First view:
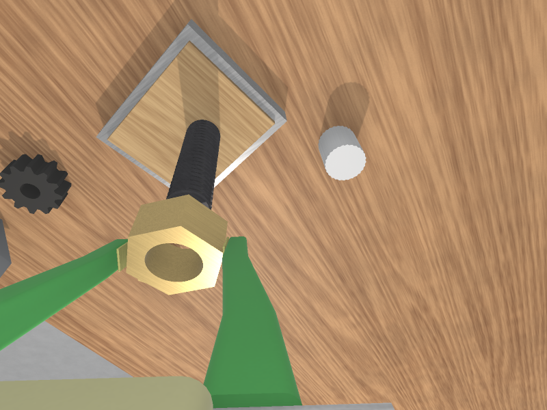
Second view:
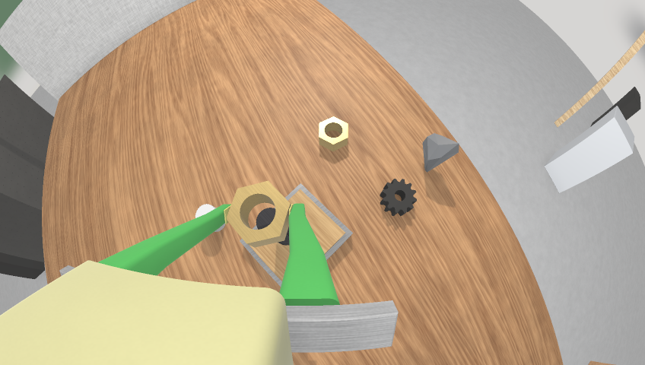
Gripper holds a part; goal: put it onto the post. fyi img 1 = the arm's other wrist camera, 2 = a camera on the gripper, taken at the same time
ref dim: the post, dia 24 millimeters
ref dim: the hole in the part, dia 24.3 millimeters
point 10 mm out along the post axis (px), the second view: (266, 218)
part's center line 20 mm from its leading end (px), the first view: (174, 262)
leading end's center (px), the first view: (182, 230)
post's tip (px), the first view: (187, 209)
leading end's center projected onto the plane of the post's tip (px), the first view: (187, 207)
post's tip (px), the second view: (269, 221)
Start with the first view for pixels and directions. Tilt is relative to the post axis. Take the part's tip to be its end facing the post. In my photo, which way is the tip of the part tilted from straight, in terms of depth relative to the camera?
Toward the camera
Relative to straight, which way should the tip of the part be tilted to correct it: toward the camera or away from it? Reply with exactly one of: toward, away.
away
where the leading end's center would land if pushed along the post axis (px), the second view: (269, 223)
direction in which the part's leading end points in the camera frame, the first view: [-0.03, -0.63, 0.78]
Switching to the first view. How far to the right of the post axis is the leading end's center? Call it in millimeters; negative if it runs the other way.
-0.4
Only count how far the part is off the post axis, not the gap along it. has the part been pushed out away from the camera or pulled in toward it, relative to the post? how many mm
pulled in toward the camera, 1.3 mm
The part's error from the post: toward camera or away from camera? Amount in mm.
Toward camera, 1.3 mm.
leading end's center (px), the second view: (264, 218)
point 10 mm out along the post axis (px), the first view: (185, 222)
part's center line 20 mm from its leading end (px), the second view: (257, 211)
